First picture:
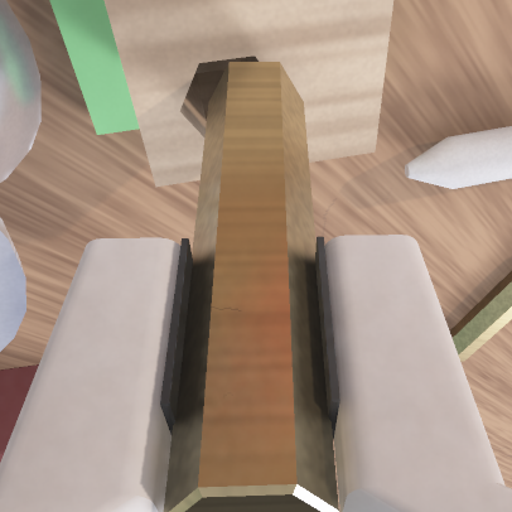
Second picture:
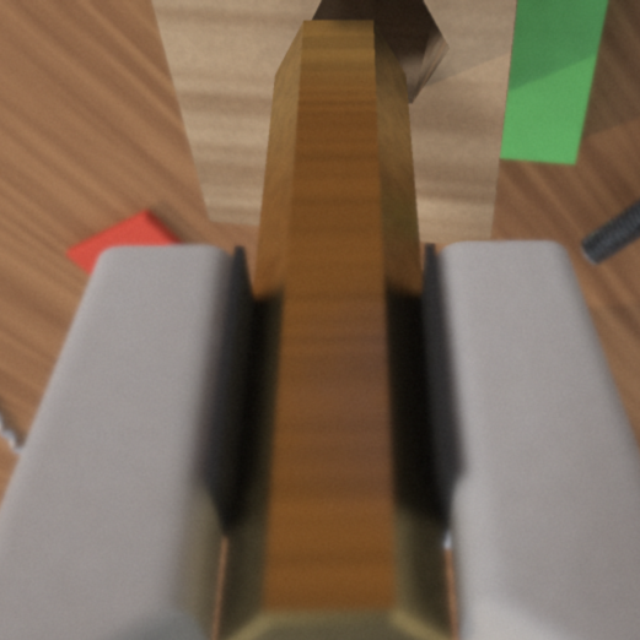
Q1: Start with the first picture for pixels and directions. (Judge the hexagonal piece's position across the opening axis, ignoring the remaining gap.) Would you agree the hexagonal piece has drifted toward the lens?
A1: Yes
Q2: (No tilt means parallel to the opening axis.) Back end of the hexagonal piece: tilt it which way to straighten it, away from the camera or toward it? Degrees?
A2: Away from the camera, 3°
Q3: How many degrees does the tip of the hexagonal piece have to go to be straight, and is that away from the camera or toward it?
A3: 3°, toward the camera
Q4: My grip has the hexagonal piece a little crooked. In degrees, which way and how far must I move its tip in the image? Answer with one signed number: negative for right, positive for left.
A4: 11°
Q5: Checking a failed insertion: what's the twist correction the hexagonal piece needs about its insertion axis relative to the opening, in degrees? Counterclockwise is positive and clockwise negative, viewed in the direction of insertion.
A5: 2°
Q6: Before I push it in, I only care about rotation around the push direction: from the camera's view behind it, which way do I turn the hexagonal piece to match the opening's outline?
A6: Counterclockwise
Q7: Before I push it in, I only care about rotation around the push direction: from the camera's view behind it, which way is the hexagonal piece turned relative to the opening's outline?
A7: Clockwise
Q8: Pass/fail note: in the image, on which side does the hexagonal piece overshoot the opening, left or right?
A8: Right
